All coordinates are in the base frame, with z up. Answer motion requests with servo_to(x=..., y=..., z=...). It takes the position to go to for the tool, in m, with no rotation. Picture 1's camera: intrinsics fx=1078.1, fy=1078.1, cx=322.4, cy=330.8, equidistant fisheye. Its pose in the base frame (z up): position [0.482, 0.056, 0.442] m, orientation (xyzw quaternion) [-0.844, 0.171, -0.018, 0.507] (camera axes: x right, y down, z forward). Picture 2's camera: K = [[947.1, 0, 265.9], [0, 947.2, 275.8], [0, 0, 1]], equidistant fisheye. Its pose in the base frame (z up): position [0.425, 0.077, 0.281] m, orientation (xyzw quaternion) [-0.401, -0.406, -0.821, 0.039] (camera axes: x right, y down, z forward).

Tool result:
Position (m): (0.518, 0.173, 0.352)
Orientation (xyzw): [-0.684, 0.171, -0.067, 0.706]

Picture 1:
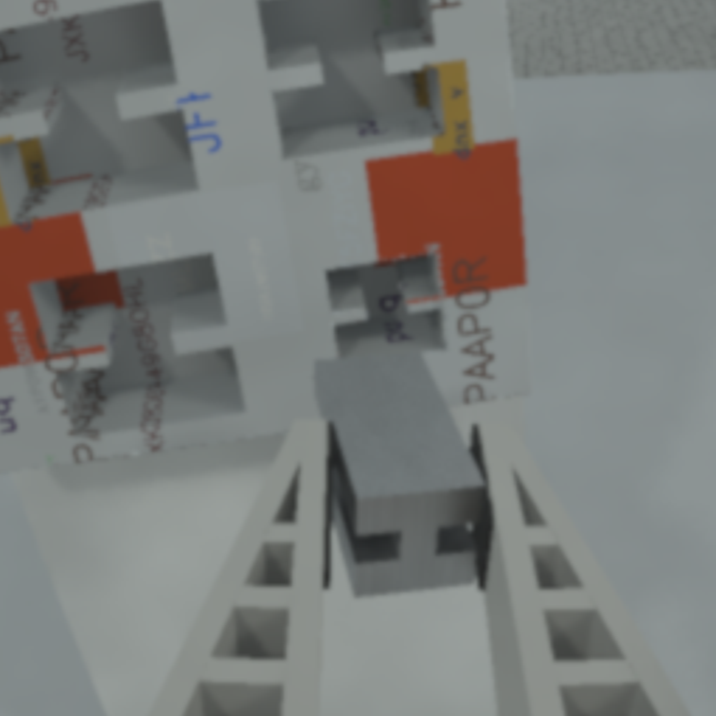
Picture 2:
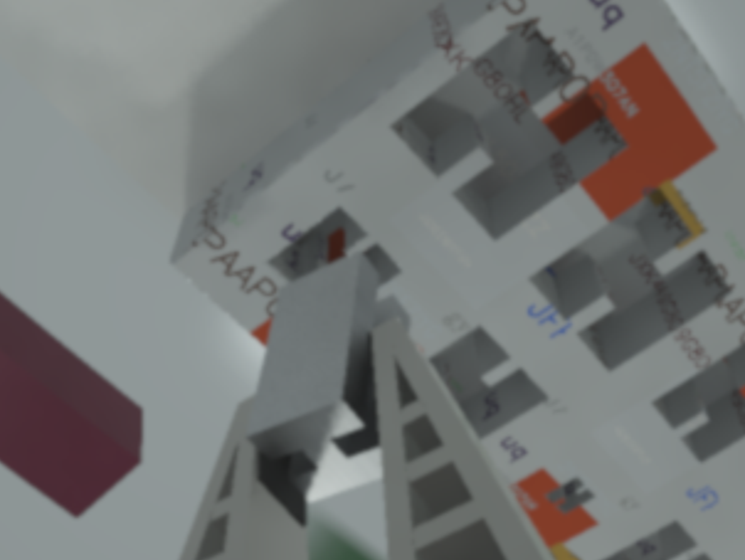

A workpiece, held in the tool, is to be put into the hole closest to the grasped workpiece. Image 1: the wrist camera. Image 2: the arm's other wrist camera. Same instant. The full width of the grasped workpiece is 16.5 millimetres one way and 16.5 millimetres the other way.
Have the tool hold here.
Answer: servo_to(x=0.518, y=0.173, z=0.352)
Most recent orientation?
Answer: [-0.684, 0.171, -0.067, 0.706]
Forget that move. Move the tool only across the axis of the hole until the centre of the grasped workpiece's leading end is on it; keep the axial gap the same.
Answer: servo_to(x=0.524, y=0.171, z=0.355)
